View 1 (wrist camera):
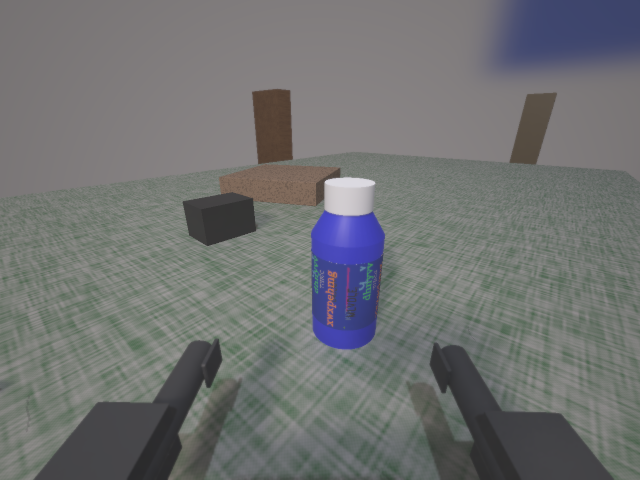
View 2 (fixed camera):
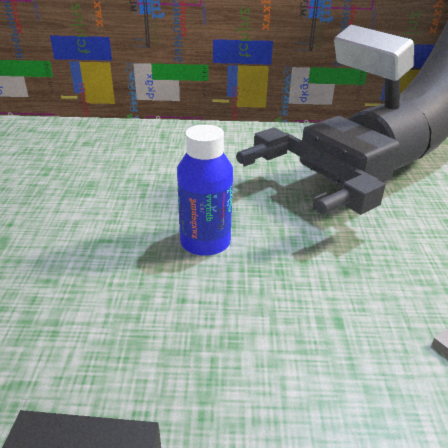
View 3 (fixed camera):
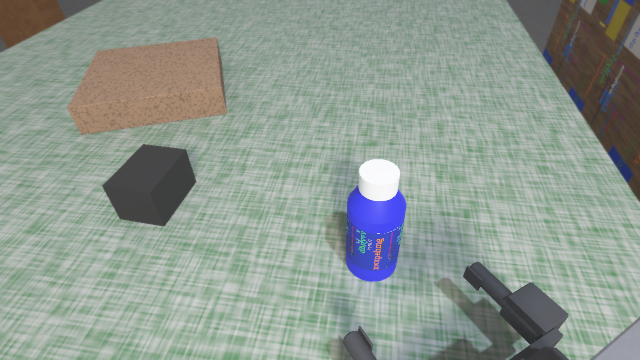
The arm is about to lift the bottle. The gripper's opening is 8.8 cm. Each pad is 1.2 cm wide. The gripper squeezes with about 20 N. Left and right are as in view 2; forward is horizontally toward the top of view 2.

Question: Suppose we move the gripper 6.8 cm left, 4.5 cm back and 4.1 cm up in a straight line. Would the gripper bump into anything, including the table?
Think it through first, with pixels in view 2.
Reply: Path of the gripper's tip: (276, 181) to (193, 162)
Height above the table: 4.2 cm to 8.3 cm
Nothing is in the way.
Answer: No.
